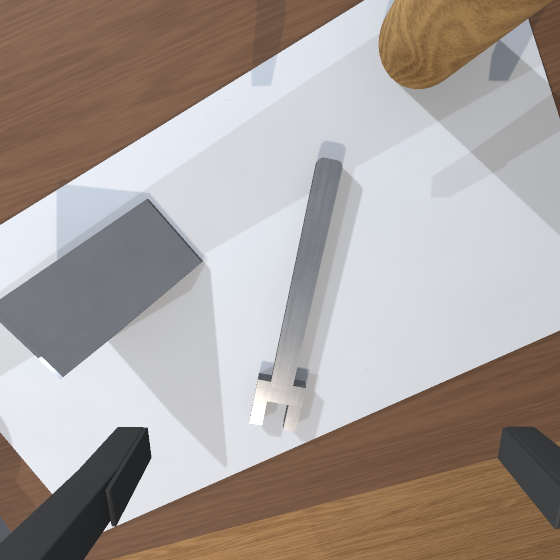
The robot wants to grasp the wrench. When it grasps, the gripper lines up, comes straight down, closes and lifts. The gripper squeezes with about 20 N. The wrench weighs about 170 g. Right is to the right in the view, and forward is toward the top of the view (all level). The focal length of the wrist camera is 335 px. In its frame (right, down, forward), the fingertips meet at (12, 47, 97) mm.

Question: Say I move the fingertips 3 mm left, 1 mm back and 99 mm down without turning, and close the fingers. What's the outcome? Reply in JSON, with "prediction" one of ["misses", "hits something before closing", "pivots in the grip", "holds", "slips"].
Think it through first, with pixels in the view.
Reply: Open fingertips: (212, 322) and (387, 321)
Their height above the table: 12 mm
Way in: clear.
Between the pads: nothing. They close 3 mm short of it.
Answer: {"prediction": "misses"}

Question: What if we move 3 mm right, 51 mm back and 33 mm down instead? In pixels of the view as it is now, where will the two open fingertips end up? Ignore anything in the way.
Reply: (198, 490) and (438, 491)

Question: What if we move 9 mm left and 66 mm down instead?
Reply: (184, 344) and (393, 343)

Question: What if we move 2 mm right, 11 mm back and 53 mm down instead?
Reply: (203, 380) and (427, 379)

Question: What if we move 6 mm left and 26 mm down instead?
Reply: (161, 391) and (437, 390)

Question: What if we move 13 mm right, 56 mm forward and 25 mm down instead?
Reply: (204, 239) and (519, 236)

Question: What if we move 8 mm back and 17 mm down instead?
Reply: (171, 427) and (465, 427)
